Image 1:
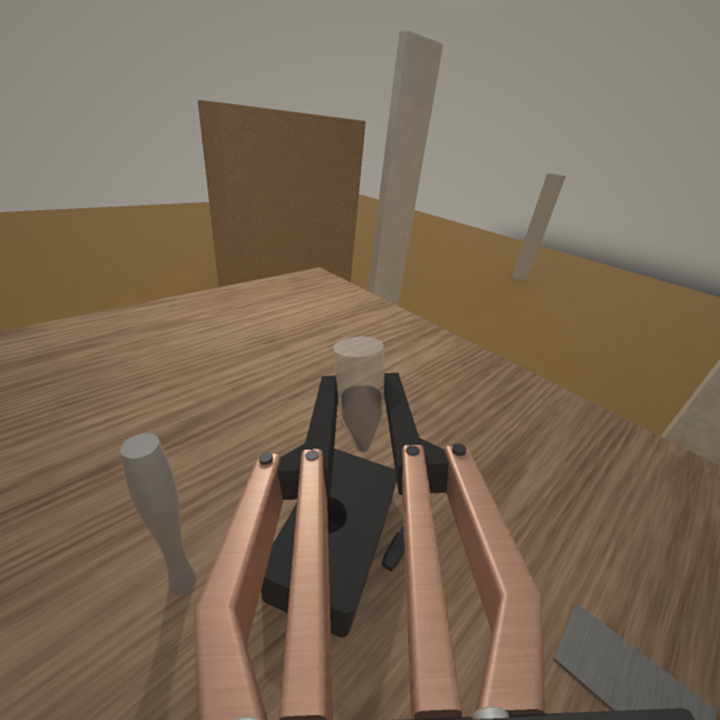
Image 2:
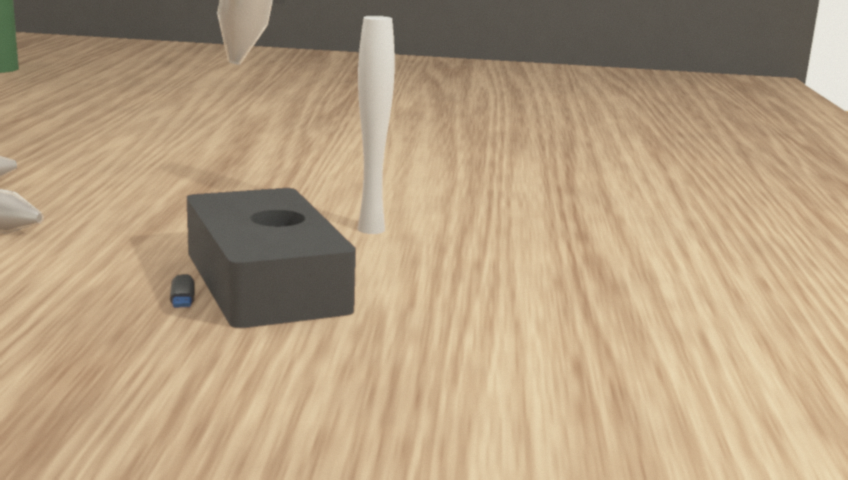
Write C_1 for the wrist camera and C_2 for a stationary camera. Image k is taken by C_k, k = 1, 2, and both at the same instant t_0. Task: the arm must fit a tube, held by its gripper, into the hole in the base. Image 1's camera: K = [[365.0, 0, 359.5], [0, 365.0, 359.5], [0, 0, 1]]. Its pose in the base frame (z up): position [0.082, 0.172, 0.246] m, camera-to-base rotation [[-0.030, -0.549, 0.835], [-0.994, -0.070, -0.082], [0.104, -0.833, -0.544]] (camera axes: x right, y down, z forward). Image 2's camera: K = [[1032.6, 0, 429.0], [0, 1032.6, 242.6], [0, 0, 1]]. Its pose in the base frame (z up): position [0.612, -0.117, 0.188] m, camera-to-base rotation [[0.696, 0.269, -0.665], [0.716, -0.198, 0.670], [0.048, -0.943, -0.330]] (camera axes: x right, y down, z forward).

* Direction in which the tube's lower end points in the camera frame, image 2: [-0.25, 0.92, 0.32]
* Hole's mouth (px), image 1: (327, 514)
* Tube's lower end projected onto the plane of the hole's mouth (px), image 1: (351, 532)
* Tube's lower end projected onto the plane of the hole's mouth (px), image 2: (236, 217)
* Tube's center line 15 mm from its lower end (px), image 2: (240, 30)

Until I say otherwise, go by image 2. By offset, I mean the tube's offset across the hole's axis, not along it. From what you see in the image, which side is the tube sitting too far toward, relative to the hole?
The left

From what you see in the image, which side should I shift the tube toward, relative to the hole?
The right
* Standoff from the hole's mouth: 74.4 mm
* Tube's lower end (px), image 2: (234, 62)
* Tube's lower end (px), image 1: (364, 450)
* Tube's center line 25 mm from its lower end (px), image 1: (361, 409)
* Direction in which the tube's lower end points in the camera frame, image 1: [0.05, 0.90, 0.43]
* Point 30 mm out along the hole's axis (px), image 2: (277, 157)

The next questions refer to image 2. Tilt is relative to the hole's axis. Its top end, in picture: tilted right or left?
right

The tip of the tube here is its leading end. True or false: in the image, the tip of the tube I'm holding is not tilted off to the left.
False
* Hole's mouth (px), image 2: (277, 218)
